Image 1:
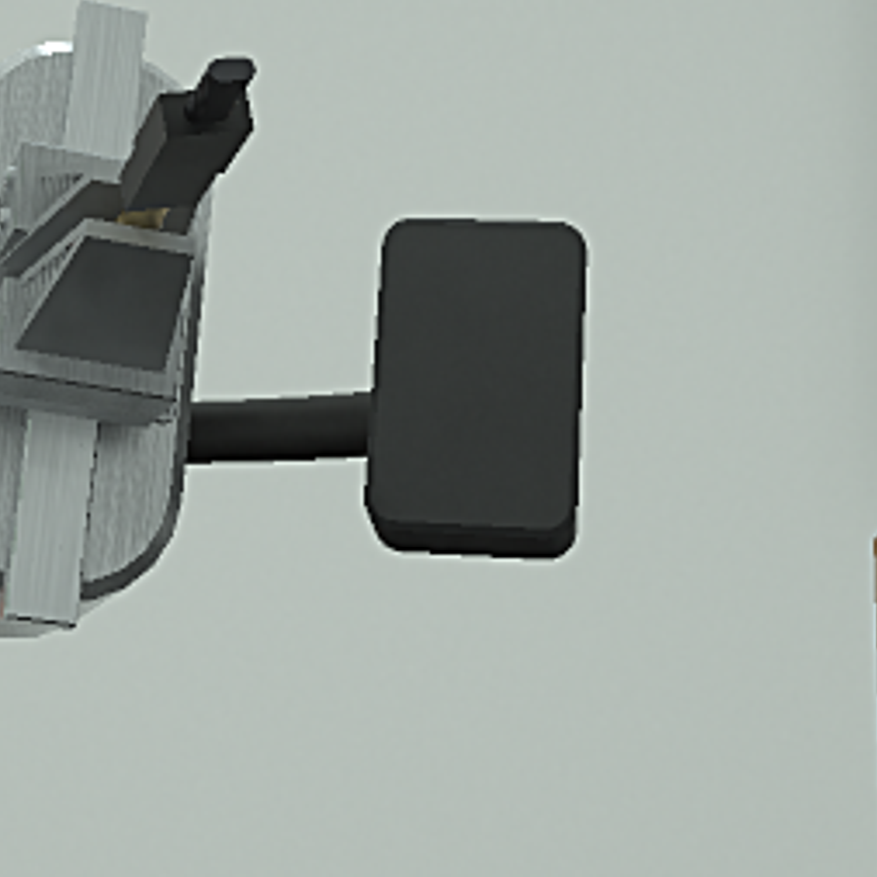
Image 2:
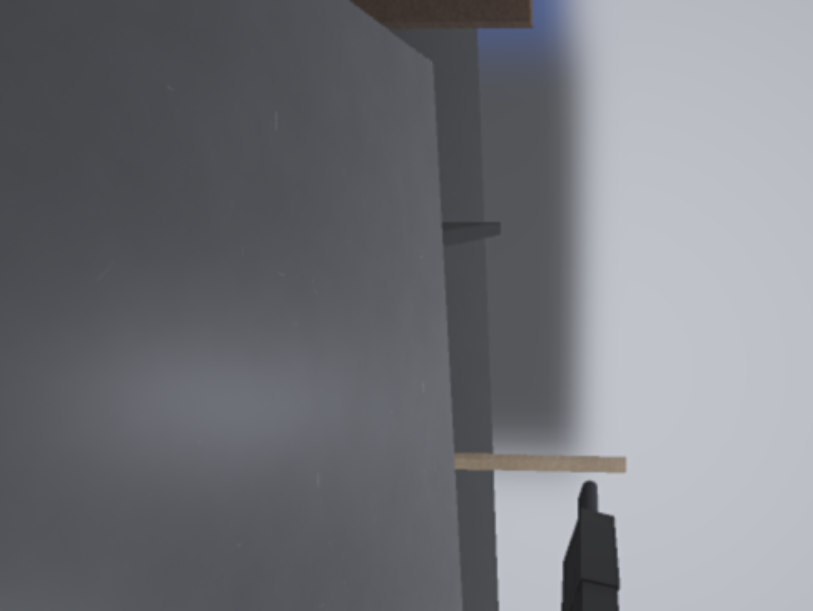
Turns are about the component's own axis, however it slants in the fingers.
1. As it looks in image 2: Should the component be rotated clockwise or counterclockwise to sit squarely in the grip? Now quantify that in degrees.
Counterclockwise, 17°
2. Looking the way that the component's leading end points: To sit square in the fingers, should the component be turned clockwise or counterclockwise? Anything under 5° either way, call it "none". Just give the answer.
Counterclockwise
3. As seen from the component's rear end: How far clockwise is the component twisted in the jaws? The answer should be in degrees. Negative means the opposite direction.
17
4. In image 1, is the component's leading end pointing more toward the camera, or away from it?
Toward
